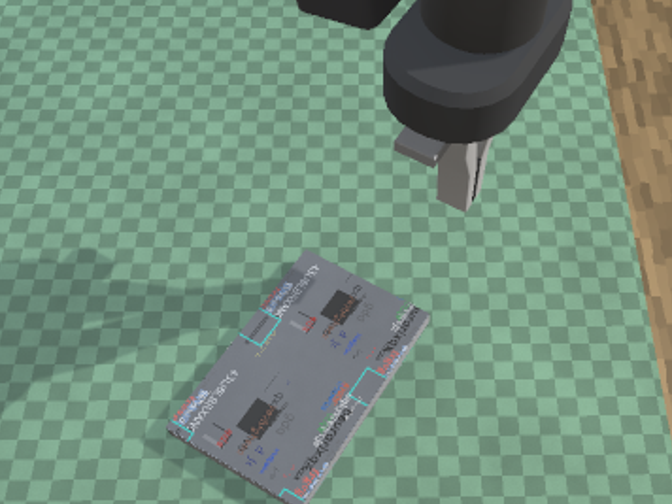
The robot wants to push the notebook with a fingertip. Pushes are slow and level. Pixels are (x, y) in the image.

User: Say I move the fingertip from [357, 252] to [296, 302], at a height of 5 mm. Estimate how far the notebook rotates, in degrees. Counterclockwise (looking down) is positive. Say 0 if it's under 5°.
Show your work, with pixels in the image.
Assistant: In the image, it goes mostly left.
The center of mass is at [303, 372].
The push's line passes above the center of mass.
Pushing left, above the center of mass, turns it counterclockwise.
Answer: 13
